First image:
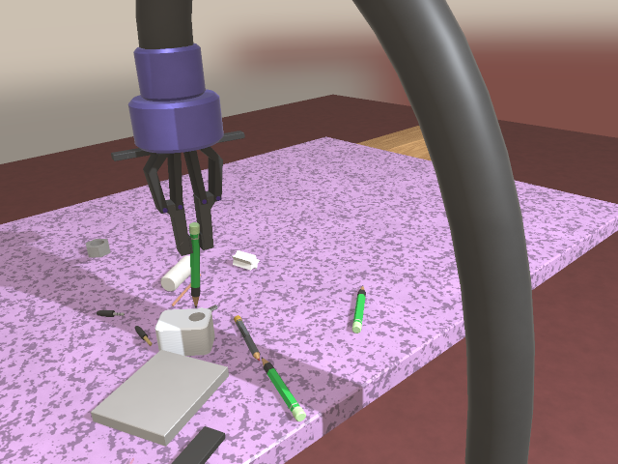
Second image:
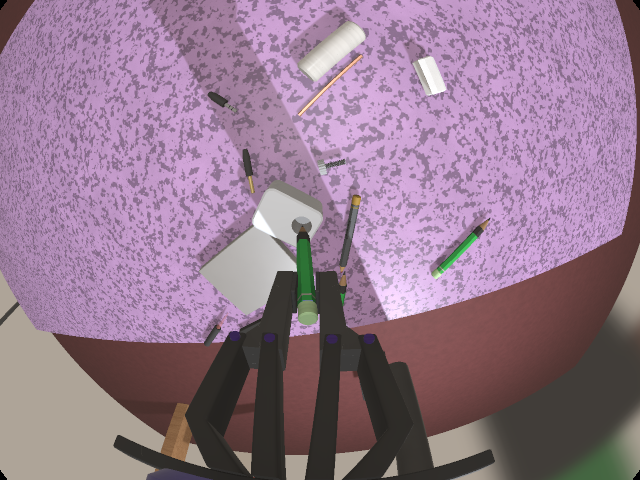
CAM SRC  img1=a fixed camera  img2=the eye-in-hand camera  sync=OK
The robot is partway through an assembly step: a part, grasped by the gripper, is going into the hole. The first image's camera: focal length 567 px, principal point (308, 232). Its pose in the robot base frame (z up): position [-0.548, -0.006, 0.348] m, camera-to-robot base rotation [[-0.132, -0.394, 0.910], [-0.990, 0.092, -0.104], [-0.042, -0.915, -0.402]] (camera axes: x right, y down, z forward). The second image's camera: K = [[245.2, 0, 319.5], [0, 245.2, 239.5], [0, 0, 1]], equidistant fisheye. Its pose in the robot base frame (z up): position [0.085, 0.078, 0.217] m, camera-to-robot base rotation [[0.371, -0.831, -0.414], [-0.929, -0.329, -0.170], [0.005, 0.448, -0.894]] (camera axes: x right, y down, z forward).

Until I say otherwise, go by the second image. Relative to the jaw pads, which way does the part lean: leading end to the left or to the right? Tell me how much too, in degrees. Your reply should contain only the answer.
left, 5.0°

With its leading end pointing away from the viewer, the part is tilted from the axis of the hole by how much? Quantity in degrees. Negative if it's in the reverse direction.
-3.7

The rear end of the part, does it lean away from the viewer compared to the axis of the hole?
yes

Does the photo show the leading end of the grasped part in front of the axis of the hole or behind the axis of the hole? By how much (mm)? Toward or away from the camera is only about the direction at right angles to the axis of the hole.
in front, 4 mm

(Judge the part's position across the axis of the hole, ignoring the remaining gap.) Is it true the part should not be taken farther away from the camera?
No

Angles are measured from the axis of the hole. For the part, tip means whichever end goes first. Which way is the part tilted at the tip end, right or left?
Left

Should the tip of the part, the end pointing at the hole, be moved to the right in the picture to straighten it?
Yes

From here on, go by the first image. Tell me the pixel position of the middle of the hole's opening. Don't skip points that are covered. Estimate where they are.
(196, 316)

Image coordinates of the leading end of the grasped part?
(196, 308)

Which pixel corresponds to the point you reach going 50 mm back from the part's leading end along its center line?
(195, 268)

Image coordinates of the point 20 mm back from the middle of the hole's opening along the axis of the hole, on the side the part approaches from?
(194, 301)

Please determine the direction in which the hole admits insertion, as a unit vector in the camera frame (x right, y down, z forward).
[0.04, 0.91, 0.40]

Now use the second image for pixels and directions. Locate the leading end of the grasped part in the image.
(302, 225)

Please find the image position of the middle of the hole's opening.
(301, 225)

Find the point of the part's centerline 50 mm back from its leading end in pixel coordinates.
(304, 260)

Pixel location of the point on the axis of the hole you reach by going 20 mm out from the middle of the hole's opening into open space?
(300, 235)

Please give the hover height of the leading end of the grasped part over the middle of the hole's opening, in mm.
8 mm

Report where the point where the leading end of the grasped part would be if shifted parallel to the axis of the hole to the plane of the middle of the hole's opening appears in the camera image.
(302, 222)

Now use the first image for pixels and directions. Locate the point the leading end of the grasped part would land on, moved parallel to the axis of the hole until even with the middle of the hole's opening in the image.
(196, 315)
